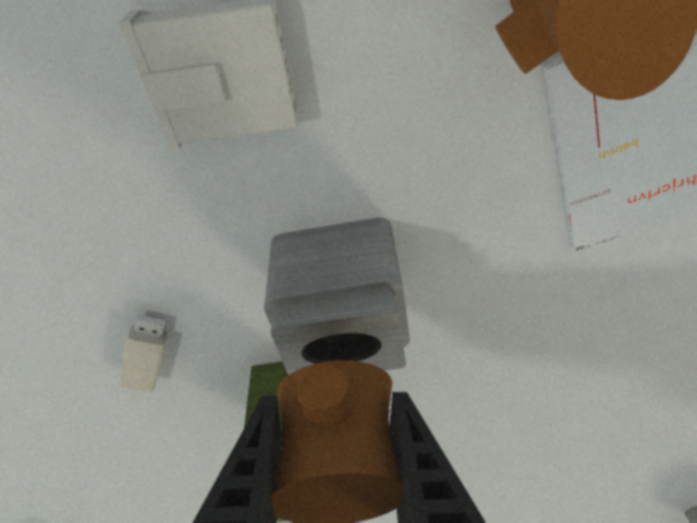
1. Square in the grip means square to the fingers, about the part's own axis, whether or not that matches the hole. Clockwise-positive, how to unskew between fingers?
+10°

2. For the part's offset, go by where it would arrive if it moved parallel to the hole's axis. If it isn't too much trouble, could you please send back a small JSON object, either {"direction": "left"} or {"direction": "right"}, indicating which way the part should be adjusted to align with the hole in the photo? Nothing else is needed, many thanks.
{"direction": "right"}

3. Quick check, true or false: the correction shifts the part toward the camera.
True

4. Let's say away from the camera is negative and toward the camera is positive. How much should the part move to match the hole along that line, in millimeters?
+1 mm

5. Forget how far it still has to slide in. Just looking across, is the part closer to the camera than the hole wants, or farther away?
farther away

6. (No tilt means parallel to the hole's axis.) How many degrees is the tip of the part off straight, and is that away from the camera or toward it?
4°, away from the camera
